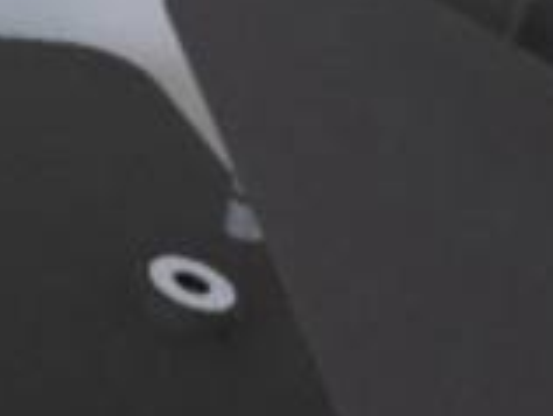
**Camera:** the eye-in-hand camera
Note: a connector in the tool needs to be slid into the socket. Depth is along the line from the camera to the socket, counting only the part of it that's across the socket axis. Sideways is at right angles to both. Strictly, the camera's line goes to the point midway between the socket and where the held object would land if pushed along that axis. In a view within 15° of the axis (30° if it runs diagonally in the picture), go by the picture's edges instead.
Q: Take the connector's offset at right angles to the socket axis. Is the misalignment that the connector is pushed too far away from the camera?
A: No
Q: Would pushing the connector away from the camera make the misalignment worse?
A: No
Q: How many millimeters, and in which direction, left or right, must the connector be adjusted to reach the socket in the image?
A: 2.6 mm, left
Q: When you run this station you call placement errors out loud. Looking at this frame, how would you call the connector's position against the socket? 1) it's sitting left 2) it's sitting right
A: 2
